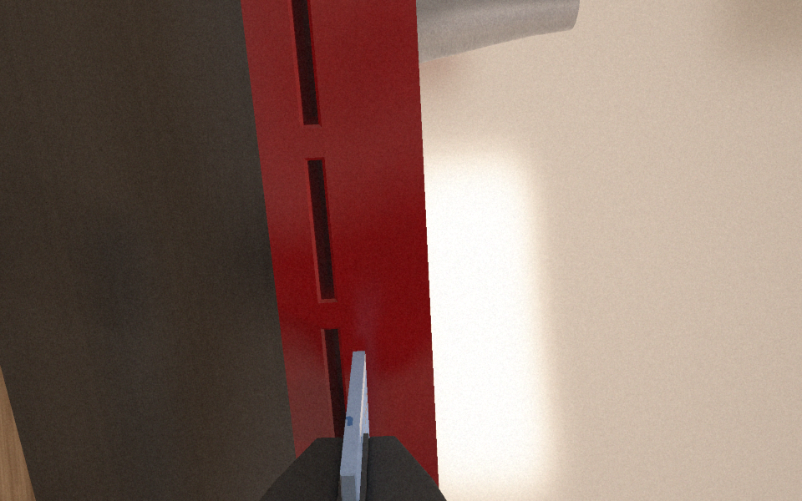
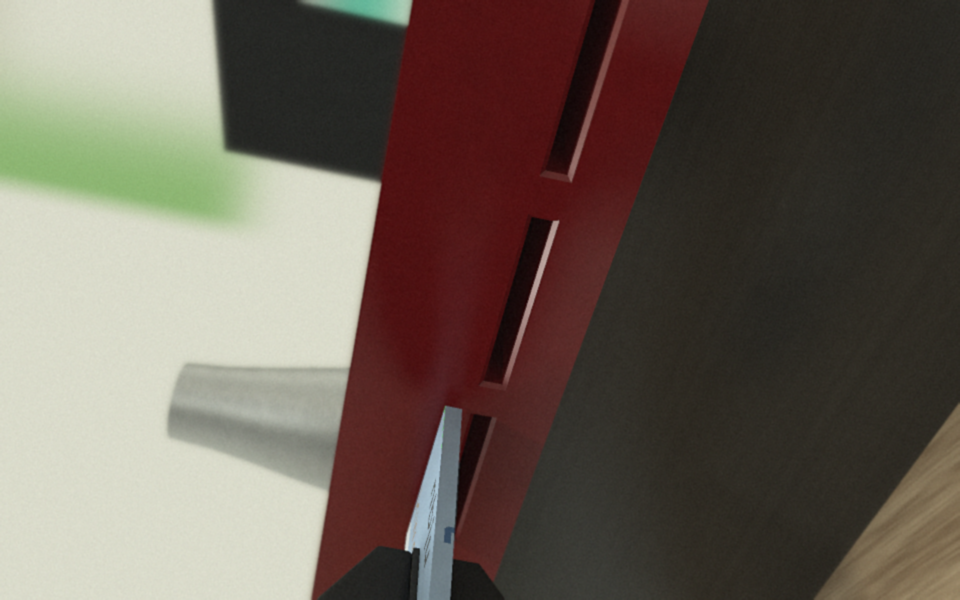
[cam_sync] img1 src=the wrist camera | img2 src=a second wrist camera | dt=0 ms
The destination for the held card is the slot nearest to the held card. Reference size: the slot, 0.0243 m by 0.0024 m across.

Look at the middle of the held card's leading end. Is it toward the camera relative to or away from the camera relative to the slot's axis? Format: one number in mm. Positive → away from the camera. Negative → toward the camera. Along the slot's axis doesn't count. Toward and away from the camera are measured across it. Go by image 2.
-3.3
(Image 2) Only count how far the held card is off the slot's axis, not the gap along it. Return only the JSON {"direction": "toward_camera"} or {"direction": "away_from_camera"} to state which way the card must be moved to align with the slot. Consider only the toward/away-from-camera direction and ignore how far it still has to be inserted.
{"direction": "away_from_camera"}
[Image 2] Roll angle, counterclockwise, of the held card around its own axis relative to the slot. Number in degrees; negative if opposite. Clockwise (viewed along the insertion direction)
-2
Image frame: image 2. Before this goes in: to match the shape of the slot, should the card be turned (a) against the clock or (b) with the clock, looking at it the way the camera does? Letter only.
a
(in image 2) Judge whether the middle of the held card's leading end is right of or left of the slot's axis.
Left
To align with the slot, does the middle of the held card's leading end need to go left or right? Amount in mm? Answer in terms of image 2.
Right, 4.2 mm
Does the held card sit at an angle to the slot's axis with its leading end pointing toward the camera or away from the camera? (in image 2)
Away
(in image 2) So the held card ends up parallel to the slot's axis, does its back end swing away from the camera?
Yes
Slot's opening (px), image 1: (336, 391)
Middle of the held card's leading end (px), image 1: (362, 409)
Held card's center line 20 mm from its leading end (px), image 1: (356, 486)
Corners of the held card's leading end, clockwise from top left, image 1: (353, 350), (365, 350), (370, 464), (359, 465)
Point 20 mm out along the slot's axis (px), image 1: (326, 458)
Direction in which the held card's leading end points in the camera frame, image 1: [-0.02, -0.35, 0.94]
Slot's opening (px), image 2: (463, 481)
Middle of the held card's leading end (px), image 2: (433, 474)
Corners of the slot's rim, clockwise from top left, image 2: (473, 416), (492, 419), (454, 538), (438, 536)
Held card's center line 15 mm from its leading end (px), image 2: (424, 566)
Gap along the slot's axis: 2.2 mm
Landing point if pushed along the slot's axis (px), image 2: (434, 462)
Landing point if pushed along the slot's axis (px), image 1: (362, 403)
